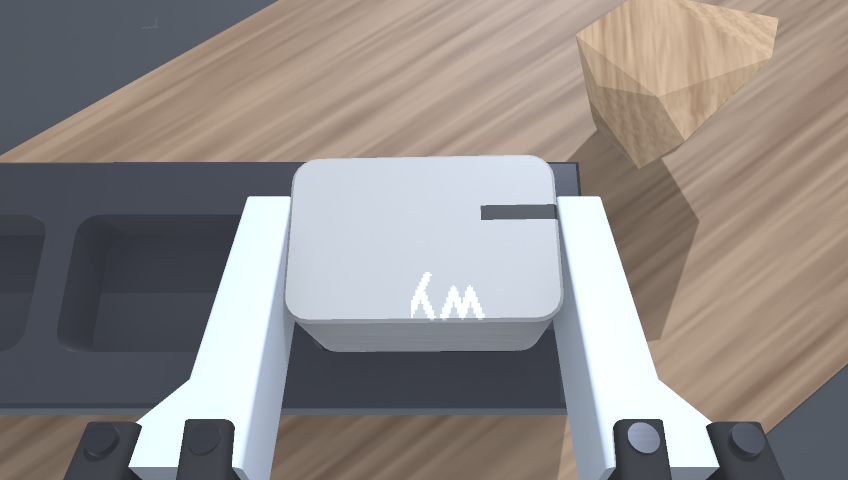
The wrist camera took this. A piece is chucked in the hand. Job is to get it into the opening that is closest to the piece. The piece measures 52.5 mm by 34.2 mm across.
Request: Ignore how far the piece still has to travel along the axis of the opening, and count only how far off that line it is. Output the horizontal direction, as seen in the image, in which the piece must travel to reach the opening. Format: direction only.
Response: left
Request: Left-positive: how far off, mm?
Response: -1.8 mm
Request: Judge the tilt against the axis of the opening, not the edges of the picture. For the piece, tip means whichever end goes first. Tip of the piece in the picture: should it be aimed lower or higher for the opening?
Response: higher
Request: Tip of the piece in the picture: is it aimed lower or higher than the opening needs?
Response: lower
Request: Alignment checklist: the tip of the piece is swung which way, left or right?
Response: right
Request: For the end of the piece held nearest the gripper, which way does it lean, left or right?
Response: left
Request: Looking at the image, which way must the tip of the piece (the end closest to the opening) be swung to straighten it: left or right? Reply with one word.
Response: left
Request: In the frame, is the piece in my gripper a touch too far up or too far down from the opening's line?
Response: down
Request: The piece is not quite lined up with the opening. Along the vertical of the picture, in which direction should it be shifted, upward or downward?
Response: Upward
